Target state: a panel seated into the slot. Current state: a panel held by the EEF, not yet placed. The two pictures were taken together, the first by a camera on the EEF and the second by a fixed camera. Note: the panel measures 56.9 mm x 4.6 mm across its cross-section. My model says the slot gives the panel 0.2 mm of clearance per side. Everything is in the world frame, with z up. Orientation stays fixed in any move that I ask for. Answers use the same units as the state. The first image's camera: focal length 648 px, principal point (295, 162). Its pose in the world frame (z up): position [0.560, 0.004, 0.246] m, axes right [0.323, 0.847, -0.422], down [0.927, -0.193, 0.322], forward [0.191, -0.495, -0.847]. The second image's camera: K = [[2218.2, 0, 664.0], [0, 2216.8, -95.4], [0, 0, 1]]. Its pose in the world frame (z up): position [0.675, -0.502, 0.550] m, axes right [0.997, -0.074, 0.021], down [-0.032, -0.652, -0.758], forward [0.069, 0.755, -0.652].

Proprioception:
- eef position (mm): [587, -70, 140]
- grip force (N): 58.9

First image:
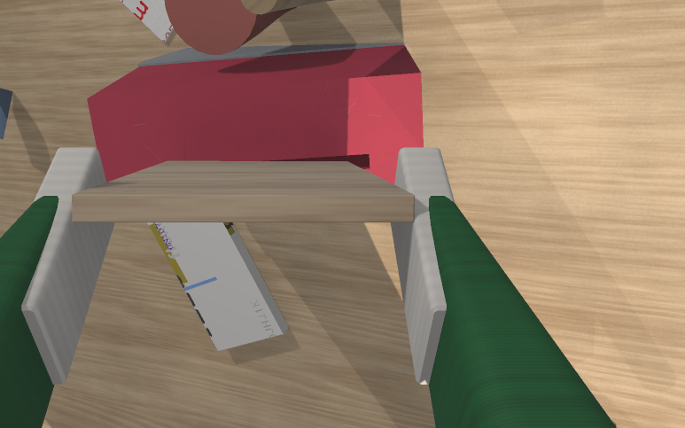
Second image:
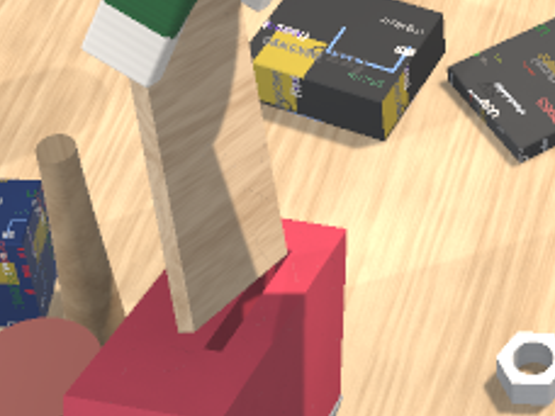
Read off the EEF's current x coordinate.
587

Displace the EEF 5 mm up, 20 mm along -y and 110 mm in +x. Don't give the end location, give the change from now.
[110, -20, 5]
